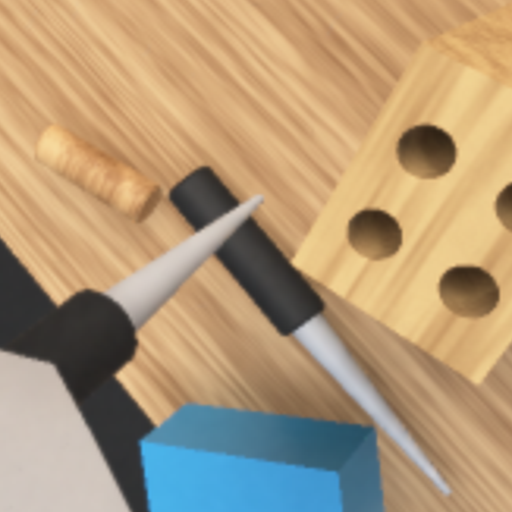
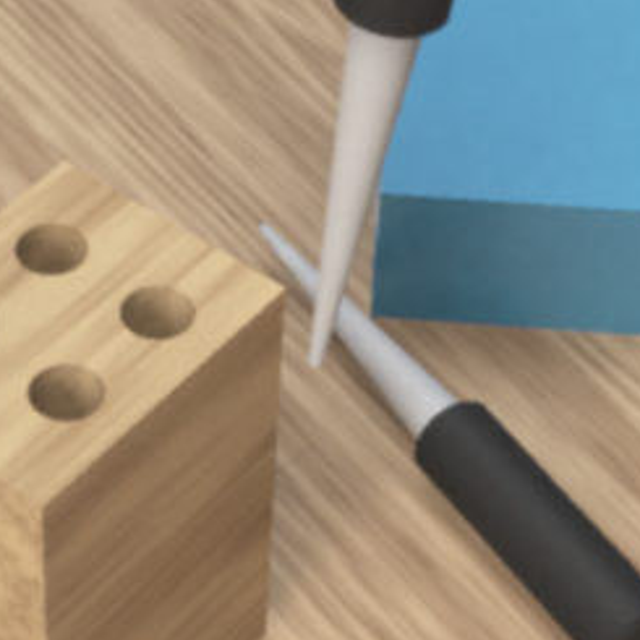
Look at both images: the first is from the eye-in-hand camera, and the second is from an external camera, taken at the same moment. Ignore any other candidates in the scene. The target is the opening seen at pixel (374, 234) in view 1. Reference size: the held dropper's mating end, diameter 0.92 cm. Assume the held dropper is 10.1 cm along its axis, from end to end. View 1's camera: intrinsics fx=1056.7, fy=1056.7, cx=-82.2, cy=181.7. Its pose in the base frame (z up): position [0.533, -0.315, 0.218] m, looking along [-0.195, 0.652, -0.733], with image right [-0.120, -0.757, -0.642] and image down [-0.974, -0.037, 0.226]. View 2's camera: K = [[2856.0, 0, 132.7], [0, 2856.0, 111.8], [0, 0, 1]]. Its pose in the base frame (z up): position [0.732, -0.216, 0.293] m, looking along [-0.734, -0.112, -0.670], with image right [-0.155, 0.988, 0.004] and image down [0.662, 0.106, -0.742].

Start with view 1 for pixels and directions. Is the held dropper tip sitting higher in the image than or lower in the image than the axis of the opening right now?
Higher
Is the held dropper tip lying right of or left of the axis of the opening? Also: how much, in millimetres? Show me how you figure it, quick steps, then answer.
Tip at [259, 198], opening at [374, 234]
Gap along the axis ≈ 0.3 mm
Pushed straight in, it lands at [260, 198]
Its miss has a component of 117.6 px left
Scale that way ≈ 5.36 px/mm
Offset = 117.6 / 5.36 = 21.9 mm
Final answer: Left, 21.9 mm
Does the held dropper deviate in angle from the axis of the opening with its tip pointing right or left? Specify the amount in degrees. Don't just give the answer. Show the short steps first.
Tip at [259, 198]
50 mm back along its center line: [113, 317]
If it were straight, that would be at [133, 272]
The difference has a component of 20.8 px left
At about 5.62 px/mm, that's 20.8 / 5.62 = 3.7 mm
Its tail end leans asin(3.7 / 50) = 4° that way, so its tip points right
Final answer: Right, 4°
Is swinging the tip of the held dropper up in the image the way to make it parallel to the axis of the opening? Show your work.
Tip at [259, 198]
50 mm back along its center line: [113, 317]
If it were straight, that would be at [133, 272]
The difference has a component of 53.2 px down in the image
At about 5.65 px/mm, that's 53.2 / 5.65 = 9.4 mm
Its tail end leans asin(9.4 / 50) = 11° that way, so its tip points up in the image
Final answer: No
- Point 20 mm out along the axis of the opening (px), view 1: [335, 265]
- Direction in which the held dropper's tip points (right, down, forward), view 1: [0.69, -0.39, 0.62]
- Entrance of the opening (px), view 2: [157, 312]
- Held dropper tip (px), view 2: [315, 362]
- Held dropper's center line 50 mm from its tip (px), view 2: [385, 31]
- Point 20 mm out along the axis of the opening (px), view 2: [159, 201]
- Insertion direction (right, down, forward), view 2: [0.00, 0.74, 0.67]
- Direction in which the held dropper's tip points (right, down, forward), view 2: [-0.13, 0.83, 0.54]
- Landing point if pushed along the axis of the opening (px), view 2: [315, 364]
